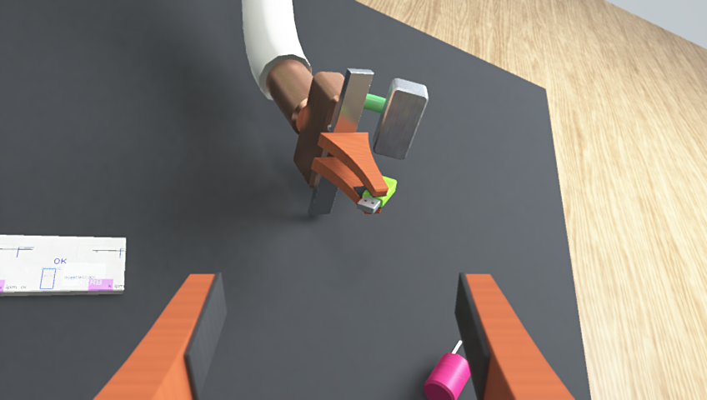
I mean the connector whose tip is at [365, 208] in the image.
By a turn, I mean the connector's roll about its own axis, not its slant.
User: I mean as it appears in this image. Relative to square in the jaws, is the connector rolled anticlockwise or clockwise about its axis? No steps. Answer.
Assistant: Anticlockwise
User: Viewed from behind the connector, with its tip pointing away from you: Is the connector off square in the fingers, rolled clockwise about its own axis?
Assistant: Yes
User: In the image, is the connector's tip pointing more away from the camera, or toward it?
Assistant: Toward
